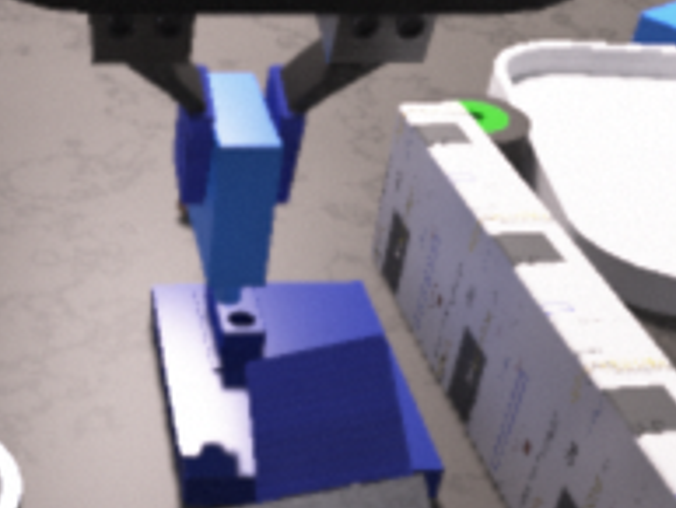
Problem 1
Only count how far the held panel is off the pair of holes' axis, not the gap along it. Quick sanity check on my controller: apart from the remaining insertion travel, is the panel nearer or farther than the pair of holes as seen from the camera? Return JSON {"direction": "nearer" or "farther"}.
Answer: {"direction": "nearer"}

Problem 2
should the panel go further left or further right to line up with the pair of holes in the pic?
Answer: further right

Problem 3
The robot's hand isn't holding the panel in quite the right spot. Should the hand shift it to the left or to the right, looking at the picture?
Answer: It should shift it to the right.
